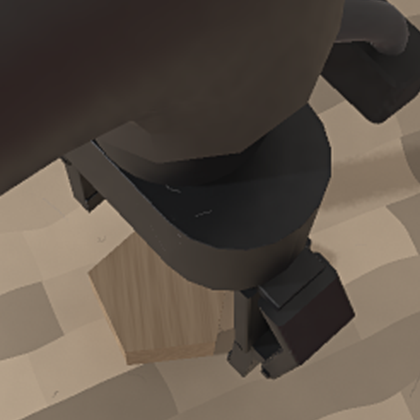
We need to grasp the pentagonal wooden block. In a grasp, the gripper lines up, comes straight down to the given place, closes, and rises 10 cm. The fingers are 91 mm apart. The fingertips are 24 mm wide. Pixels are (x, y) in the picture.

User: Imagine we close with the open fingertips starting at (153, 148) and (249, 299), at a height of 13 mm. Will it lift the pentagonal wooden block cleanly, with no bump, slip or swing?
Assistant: No.
